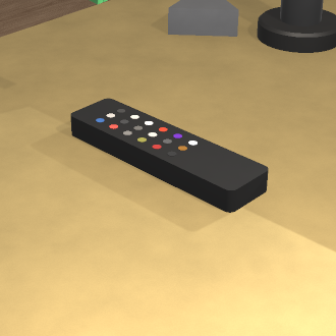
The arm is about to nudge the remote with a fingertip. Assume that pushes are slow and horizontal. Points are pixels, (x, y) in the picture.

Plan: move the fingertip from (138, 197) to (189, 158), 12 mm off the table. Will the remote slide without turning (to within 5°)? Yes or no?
No
